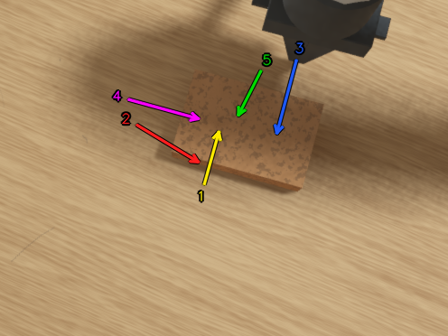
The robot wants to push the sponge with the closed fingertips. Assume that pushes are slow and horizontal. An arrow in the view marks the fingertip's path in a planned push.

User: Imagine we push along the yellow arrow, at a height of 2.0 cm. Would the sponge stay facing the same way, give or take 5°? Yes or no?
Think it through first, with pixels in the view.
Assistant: The push goes from (204, 184) to (218, 132).
In the view, it goes mostly up.
The center of mass is at (246, 131).
The push's line passes left of the center of mass.
Pushing up, left of the center of mass, turns it clockwise.
Answer: No
